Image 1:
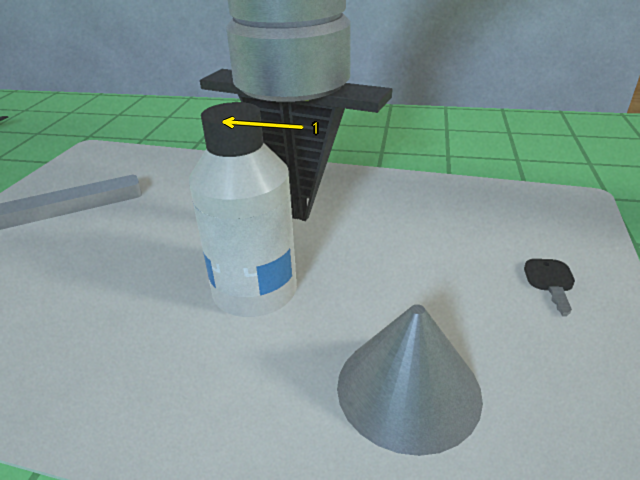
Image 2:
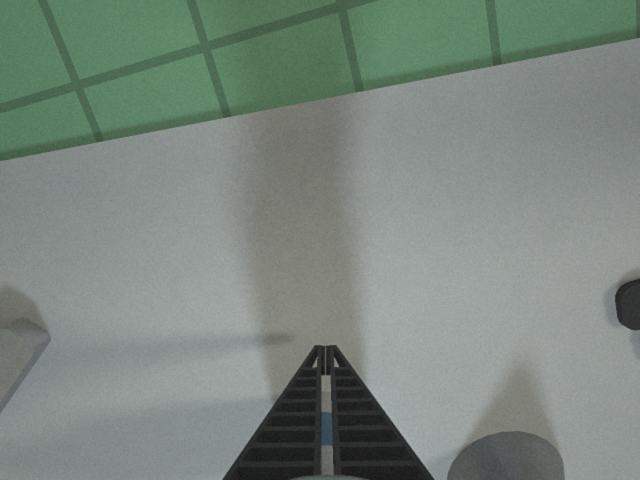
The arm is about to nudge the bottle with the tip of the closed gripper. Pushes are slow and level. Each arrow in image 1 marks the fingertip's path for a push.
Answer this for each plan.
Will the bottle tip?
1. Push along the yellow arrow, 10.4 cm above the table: Yes.
